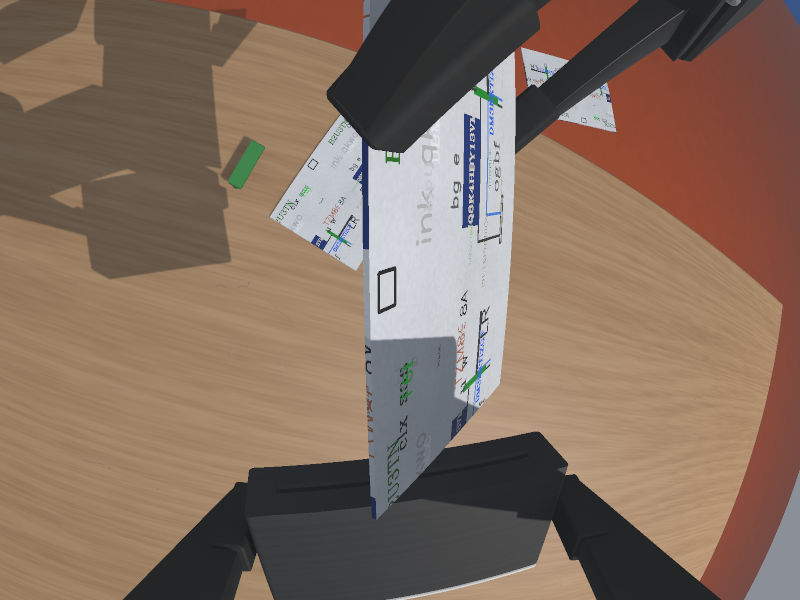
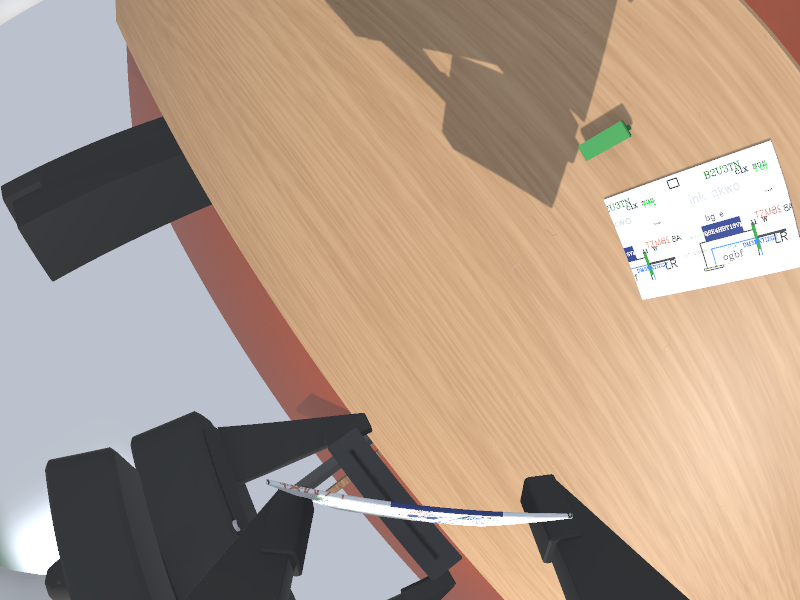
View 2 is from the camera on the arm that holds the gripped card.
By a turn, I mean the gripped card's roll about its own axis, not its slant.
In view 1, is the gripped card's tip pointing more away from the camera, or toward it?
Away
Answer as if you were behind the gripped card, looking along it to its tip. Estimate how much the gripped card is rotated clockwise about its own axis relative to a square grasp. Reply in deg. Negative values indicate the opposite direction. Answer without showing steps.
9
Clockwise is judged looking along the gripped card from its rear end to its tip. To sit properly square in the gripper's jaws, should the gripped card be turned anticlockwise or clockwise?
Anticlockwise
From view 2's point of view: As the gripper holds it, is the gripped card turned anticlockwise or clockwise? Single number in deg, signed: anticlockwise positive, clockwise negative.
-9
